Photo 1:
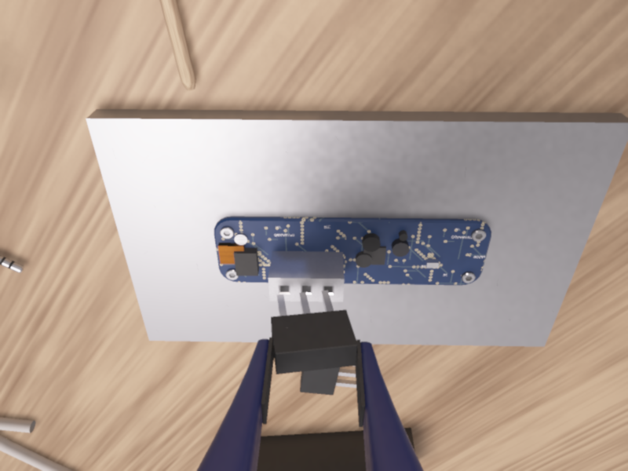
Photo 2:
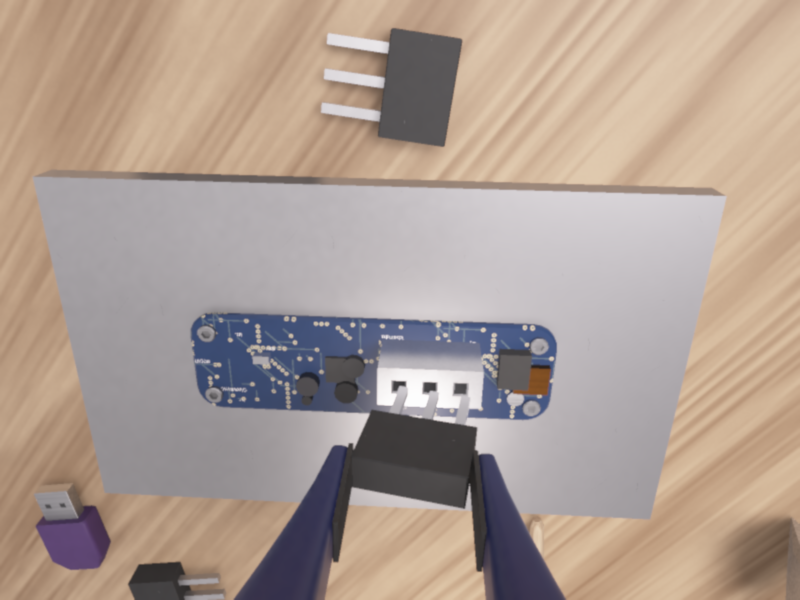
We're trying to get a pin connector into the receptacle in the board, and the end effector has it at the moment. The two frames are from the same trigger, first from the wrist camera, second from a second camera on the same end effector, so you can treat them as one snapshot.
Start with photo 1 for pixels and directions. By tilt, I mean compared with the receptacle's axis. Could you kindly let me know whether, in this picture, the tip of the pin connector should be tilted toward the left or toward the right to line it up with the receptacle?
The tip should be tilted toward the right.
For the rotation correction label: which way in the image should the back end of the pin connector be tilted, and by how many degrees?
Left, 10°
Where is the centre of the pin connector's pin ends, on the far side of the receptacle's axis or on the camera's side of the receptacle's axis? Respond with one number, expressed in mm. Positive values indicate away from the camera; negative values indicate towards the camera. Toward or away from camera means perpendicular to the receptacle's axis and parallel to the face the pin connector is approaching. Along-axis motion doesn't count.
-0.1
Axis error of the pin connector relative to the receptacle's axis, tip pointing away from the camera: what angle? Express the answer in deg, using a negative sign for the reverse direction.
4
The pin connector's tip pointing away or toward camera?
away
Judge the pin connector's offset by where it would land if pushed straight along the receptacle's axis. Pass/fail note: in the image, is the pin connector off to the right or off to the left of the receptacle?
Off to the left
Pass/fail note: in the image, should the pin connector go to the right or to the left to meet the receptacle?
To the right
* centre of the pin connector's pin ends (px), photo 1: [302, 295]
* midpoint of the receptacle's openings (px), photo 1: [306, 290]
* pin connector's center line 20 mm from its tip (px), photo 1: [310, 333]
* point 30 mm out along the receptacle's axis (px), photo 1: [303, 354]
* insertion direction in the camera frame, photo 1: [0.02, -0.58, 0.82]
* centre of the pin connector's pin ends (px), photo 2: [434, 395]
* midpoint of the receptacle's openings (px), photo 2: [429, 388]
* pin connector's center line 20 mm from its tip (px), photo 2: [418, 446]
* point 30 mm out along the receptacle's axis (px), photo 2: [428, 463]
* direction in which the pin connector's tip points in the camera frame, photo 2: [0.23, -0.45, 0.86]
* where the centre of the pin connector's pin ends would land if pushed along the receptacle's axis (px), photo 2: [434, 389]
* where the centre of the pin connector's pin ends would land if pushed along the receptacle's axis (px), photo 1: [302, 289]
